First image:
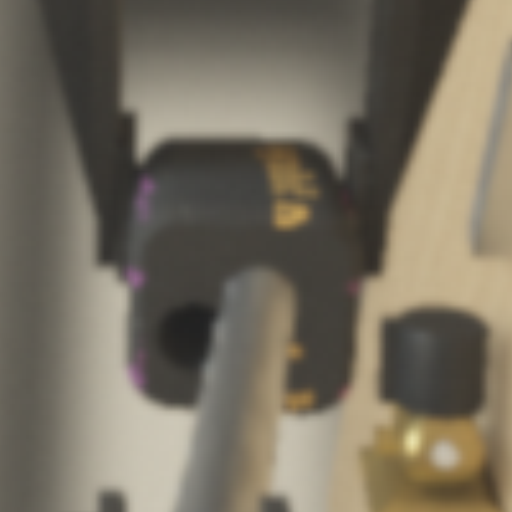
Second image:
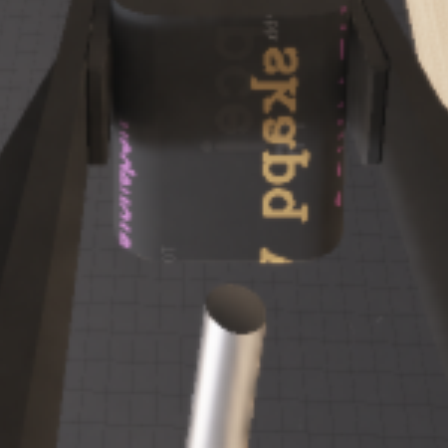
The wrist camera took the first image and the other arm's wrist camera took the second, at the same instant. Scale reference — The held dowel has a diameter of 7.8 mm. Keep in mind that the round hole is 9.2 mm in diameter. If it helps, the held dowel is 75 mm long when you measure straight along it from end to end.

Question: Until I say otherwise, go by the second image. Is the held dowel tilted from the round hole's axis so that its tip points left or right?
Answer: right

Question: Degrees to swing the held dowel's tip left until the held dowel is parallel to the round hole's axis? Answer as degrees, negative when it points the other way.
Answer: +7

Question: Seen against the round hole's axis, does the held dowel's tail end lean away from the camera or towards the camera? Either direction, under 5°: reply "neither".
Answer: neither
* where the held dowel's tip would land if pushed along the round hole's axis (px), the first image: (255, 265)
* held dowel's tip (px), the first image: (259, 300)
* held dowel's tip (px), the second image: (235, 308)
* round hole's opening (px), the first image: (193, 337)
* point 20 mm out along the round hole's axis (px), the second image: (178, 314)
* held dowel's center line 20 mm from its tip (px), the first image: (245, 378)
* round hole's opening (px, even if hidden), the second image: (178, 182)
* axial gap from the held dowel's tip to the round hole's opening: 10.6 mm

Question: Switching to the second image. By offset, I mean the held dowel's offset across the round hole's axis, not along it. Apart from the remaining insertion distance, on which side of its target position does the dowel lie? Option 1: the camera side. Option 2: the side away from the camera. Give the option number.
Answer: 1

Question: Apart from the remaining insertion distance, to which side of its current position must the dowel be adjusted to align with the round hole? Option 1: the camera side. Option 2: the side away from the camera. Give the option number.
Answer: 2
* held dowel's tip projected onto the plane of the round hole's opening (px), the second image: (236, 232)

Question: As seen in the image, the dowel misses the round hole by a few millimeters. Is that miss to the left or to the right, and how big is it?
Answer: To the right, 7.7 mm

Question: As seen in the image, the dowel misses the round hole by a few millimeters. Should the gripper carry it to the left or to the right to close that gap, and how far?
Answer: To the left, 7.7 mm
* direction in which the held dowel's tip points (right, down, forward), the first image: [0.19, -0.27, 0.94]
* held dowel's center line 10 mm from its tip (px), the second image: (226, 378)

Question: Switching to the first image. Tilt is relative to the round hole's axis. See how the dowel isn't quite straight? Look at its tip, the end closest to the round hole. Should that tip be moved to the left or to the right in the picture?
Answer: Left

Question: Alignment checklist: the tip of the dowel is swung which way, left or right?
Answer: right

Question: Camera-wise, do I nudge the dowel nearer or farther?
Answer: farther

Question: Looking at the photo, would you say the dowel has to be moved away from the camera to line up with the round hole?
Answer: Yes
